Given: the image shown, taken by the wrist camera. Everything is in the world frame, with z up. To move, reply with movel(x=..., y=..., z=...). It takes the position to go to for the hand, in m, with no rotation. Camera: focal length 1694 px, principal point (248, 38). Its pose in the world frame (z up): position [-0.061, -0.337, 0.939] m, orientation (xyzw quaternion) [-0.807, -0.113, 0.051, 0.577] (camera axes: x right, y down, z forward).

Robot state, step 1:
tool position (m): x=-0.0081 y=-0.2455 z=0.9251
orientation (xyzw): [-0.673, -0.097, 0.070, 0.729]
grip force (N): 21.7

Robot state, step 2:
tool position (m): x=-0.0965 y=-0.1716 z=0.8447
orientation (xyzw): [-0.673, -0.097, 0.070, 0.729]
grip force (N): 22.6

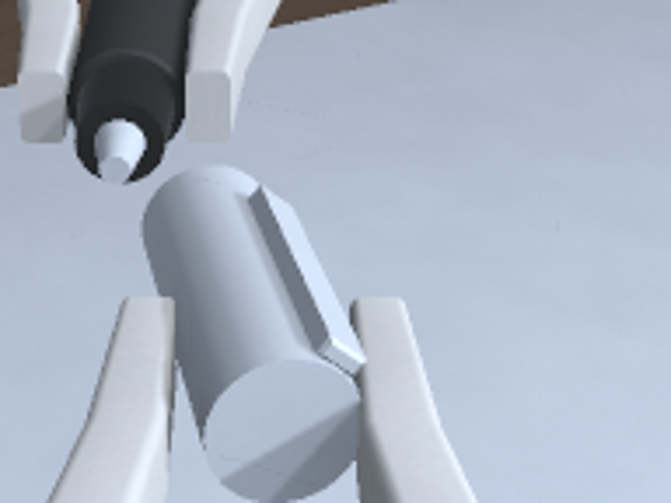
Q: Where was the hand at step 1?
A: x=-0.0081 y=-0.2455 z=0.9251
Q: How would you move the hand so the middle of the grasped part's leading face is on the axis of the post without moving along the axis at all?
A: movel(x=-0.1081, y=-0.1749, z=0.8502)
